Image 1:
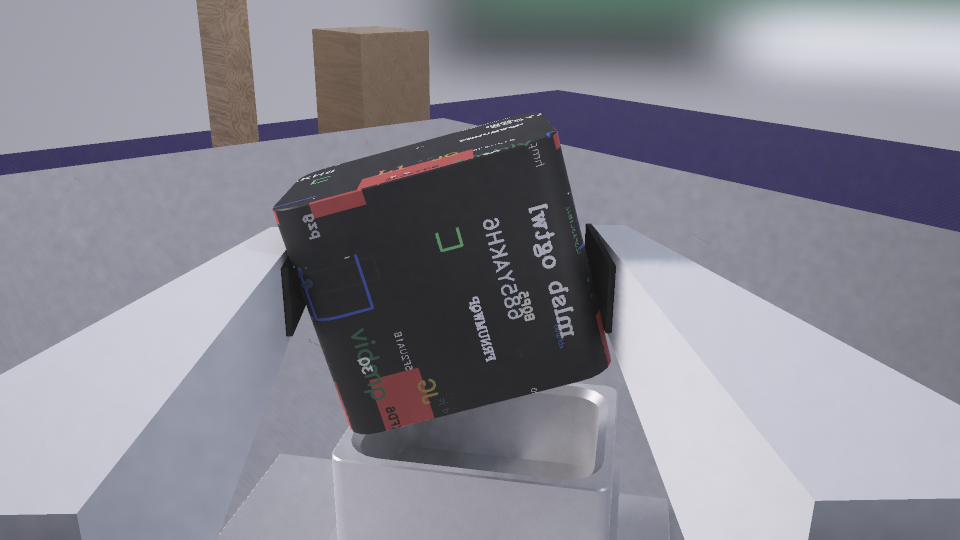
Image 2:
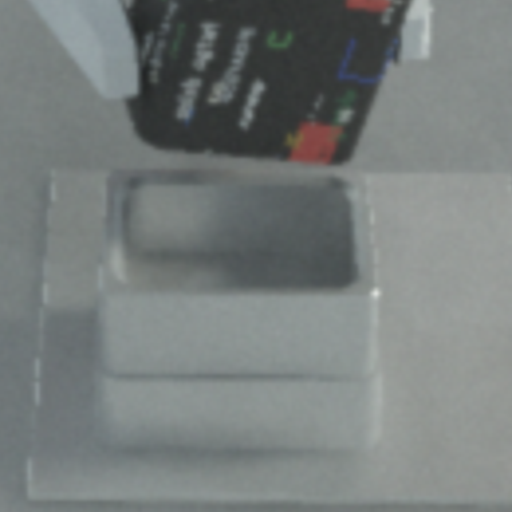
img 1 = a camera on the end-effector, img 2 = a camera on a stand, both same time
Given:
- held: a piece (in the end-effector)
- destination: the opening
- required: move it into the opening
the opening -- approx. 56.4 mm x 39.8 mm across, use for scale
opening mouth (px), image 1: [484, 419]
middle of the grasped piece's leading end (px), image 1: [477, 366]
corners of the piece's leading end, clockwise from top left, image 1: [366, 361], [586, 304], [617, 372], [346, 441]
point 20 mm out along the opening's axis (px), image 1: [485, 347]
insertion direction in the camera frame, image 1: [0.00, 0.94, 0.35]
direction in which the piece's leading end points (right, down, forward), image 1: [0.26, 0.92, 0.30]
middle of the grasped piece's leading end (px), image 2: [231, 108]
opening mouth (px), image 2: [237, 230]
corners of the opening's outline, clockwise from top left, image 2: [122, 178], [350, 179], [360, 284], [119, 282]
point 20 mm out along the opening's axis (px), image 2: [238, 163]
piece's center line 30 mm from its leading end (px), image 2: [266, 7]
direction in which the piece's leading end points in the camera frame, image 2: [-0.24, 0.82, 0.51]
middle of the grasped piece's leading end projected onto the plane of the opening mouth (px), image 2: [231, 185]
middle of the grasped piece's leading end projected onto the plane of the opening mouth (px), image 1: [477, 458]

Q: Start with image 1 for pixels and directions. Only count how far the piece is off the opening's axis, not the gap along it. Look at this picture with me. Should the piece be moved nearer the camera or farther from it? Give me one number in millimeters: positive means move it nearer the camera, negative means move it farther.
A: -17.2 mm

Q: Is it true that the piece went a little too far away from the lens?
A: No

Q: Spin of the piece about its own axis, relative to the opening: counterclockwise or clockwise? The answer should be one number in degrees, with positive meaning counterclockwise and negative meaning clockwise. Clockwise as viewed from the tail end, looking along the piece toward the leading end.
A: 13.0

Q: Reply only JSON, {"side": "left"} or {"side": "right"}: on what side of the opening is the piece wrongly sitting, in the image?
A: {"side": "left"}

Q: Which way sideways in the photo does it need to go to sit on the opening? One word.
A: right

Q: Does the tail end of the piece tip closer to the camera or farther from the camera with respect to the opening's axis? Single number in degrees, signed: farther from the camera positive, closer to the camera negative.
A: 1.9

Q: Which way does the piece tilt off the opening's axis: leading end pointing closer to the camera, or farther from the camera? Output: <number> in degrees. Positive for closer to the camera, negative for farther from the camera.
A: 1.9

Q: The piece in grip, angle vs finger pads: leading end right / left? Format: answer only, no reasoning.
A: right

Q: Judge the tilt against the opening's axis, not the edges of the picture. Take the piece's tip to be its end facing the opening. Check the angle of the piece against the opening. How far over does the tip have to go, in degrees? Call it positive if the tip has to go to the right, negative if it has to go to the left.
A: -15.2°

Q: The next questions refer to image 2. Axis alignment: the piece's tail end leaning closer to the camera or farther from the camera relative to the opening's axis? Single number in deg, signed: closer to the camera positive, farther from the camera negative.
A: -1.4

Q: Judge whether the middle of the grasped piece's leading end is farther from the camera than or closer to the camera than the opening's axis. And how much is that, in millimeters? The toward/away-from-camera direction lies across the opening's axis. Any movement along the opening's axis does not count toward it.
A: farther, 17.2 mm

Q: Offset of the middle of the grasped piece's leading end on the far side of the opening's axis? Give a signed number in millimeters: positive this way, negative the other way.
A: 17.2
